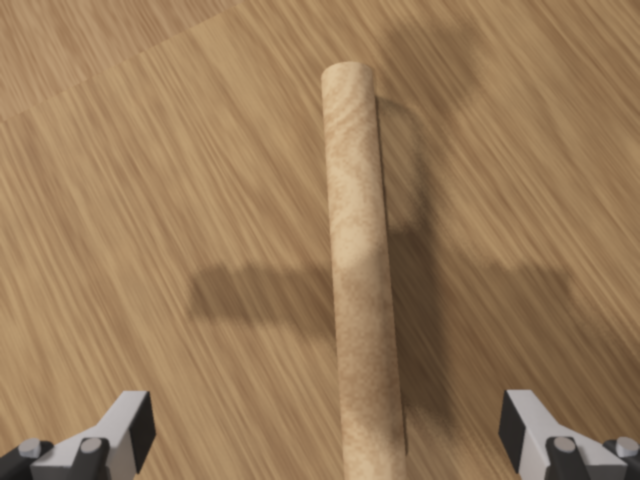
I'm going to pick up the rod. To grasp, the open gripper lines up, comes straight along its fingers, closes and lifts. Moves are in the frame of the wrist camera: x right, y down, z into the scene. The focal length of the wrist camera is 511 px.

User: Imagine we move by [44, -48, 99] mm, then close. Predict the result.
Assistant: It's held firmly, and lifts cleanly.

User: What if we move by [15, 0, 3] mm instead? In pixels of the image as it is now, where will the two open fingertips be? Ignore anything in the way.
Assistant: [208, 409] and [548, 408]

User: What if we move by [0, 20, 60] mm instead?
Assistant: [201, 411] and [449, 410]

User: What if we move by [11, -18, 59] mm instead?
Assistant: [228, 320] and [477, 319]

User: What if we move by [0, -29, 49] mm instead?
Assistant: [194, 295] and [456, 294]

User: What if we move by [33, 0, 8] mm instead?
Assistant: [266, 404] and [597, 403]

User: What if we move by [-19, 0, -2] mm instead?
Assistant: [87, 415] and [438, 414]

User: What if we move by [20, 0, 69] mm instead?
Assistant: [252, 358] and [490, 357]
